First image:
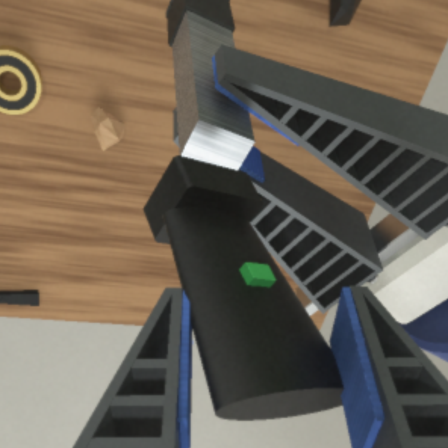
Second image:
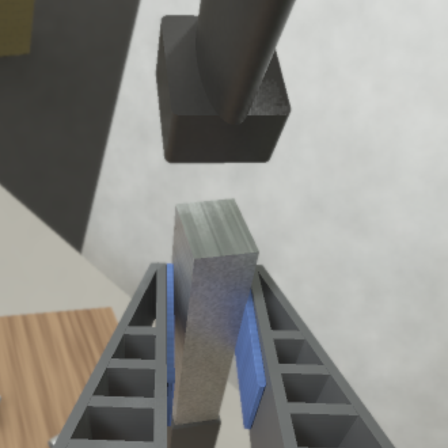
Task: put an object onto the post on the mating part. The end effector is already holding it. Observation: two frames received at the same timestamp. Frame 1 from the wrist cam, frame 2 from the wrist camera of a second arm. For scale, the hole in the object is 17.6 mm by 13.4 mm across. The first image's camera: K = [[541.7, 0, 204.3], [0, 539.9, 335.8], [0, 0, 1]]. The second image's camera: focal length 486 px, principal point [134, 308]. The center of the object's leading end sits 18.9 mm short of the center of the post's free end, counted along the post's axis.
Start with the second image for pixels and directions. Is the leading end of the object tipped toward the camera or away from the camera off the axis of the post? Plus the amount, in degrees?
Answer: 16 degrees away
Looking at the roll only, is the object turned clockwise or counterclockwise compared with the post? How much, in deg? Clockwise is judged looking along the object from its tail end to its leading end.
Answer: 5 degrees clockwise
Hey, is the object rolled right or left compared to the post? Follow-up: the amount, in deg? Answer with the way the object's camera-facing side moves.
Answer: 5 degrees left
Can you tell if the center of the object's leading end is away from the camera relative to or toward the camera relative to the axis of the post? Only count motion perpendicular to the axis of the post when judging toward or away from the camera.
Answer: Away
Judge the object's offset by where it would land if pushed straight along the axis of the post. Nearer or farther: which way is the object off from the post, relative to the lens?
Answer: Farther
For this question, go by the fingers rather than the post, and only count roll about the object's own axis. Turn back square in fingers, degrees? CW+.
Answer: -32°
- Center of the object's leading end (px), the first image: [195, 191]
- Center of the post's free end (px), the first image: [217, 149]
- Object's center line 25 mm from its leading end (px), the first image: [232, 270]
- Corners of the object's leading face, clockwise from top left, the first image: [174, 153], [249, 172], [212, 223], [140, 210]
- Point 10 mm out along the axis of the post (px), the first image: [220, 173]
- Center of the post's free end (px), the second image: [215, 226]
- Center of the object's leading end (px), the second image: [210, 114]
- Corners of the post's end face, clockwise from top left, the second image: [175, 204], [234, 198], [259, 251], [194, 258]
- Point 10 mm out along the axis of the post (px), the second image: [222, 181]
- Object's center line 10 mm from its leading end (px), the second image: [222, 63]
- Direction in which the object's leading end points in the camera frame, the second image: [-0.05, 0.42, 0.91]
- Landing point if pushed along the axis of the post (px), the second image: [199, 205]
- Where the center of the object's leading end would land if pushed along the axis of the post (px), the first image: [191, 145]
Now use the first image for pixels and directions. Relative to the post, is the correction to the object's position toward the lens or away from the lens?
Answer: Away from the lens
